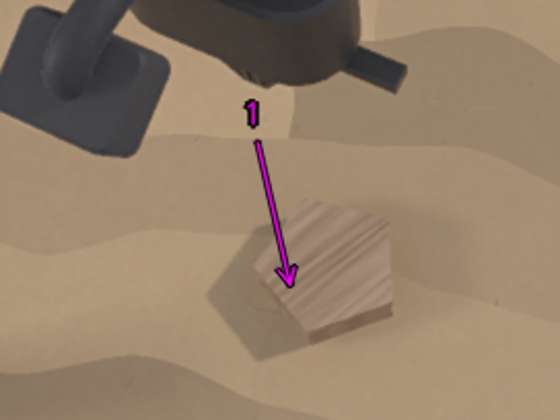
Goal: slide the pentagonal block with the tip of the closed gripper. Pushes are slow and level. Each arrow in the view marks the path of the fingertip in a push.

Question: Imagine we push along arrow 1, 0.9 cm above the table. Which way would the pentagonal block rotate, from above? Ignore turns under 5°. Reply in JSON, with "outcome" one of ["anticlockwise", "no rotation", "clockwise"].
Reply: {"outcome": "anticlockwise"}
